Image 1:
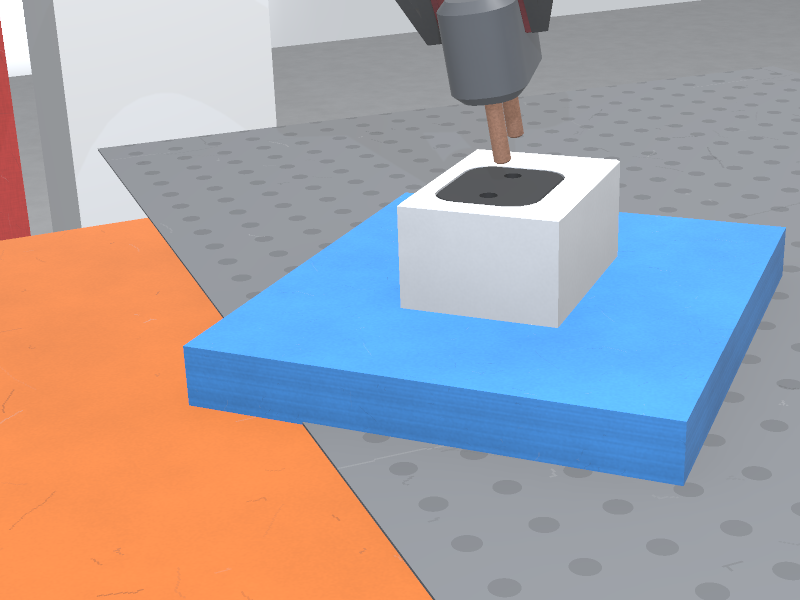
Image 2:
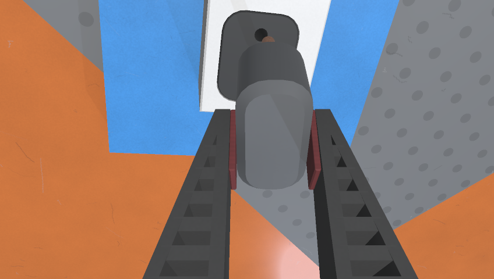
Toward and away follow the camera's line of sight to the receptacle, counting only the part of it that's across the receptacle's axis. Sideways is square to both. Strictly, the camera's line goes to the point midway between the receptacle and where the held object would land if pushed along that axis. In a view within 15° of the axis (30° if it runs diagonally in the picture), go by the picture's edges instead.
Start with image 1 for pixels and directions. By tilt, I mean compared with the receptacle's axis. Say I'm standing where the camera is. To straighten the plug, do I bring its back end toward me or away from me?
Away
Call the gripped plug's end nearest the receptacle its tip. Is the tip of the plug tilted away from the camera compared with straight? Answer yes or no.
yes
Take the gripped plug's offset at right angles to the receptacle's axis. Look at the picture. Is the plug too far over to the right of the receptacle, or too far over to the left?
right
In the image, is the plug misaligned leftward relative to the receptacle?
No
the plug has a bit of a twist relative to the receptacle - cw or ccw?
ccw
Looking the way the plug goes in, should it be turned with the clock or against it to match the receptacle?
With it
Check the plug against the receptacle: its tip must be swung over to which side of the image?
Left
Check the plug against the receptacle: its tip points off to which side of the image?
Right
